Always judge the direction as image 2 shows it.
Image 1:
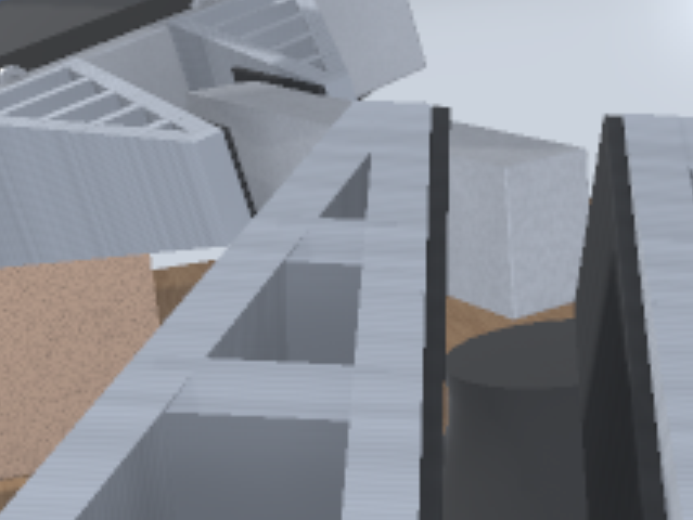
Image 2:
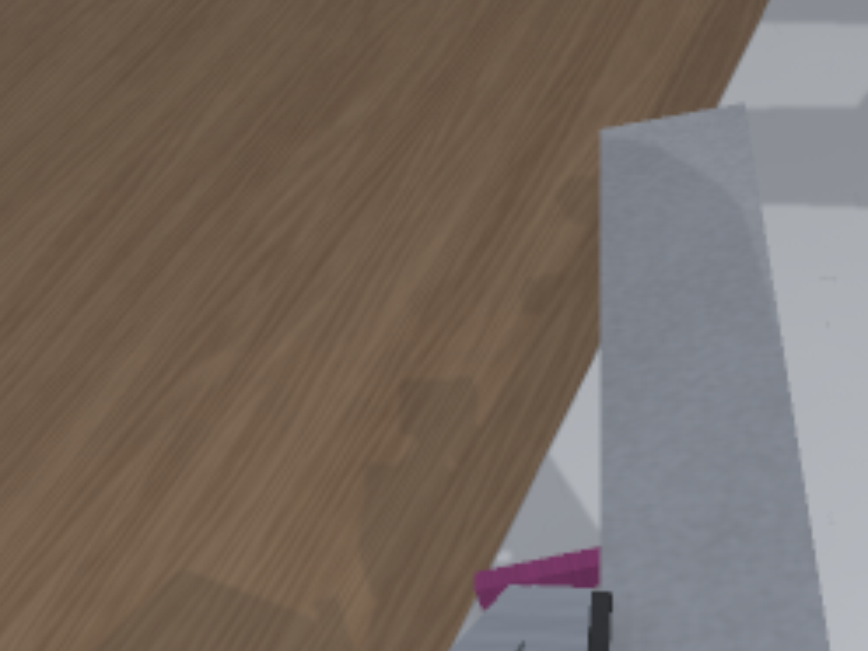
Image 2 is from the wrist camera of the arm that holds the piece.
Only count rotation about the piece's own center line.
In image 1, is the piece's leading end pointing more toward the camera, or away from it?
toward

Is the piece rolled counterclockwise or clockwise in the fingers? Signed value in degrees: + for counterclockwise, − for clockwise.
13
